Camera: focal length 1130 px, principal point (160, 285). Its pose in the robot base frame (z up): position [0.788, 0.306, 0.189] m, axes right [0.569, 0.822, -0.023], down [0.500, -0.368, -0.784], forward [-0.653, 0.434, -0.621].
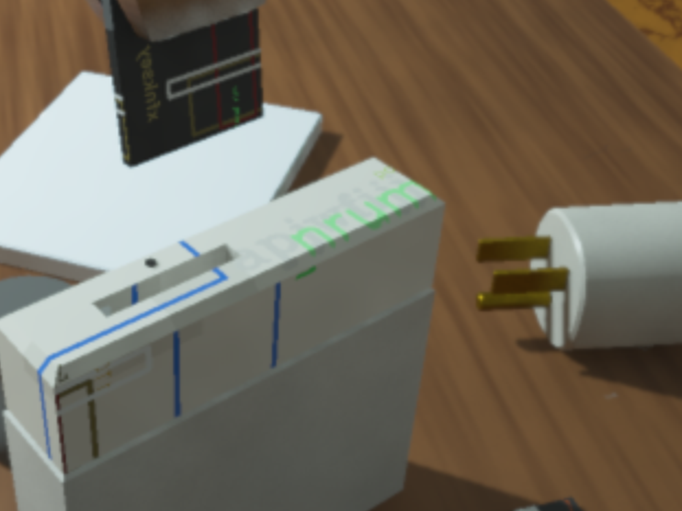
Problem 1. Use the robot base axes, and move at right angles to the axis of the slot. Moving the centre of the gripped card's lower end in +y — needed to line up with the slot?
no

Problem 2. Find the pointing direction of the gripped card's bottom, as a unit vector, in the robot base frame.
[0.14, 0.00, -0.99]

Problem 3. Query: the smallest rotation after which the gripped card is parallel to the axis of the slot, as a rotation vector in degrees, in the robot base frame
[0, 8, 0]

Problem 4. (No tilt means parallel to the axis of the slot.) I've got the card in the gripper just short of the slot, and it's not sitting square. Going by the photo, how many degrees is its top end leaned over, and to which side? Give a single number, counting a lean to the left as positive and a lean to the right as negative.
4°

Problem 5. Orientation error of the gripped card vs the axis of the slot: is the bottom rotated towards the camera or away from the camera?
towards

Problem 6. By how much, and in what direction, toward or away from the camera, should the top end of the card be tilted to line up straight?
7° toward the camera

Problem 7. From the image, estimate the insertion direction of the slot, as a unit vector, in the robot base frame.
[0.00, 0.00, -1.00]
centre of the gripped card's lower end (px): (195, 140)
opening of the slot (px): (168, 279)
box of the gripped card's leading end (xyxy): [122, 114, 264, 169]
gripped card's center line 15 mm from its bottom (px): (186, 41)
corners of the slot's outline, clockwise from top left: (91, 302), (225, 243), (242, 256), (106, 317)
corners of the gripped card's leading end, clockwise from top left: (122, 164), (255, 114), (264, 117), (130, 169)
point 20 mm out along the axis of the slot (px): (165, 173)
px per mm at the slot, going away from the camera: 3.9
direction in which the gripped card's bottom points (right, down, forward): [0.10, 0.85, 0.52]
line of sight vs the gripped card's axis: 66°
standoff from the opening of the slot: 26 mm
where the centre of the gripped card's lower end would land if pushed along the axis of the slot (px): (196, 279)
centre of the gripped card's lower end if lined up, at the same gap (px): (165, 140)
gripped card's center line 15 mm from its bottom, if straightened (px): (195, 46)
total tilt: 8°
